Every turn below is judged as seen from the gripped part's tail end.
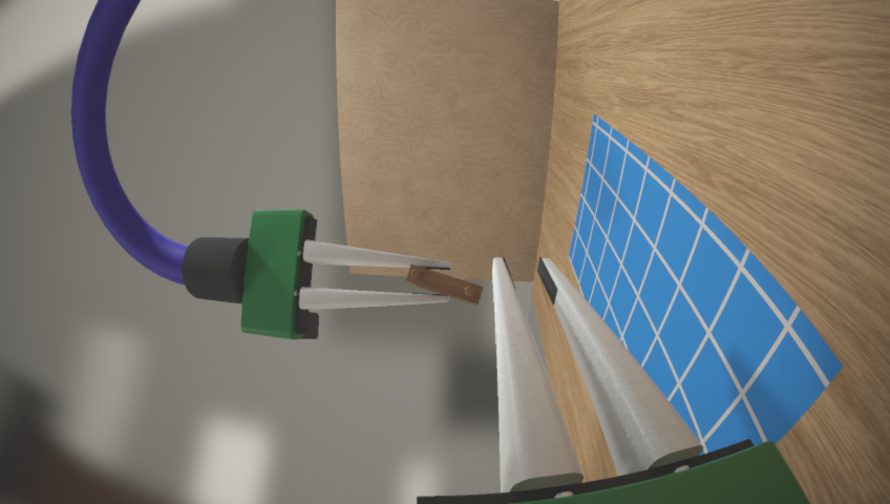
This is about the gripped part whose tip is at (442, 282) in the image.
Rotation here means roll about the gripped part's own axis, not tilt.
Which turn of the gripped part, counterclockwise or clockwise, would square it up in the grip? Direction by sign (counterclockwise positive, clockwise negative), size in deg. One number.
-15.4

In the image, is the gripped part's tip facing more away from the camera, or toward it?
toward
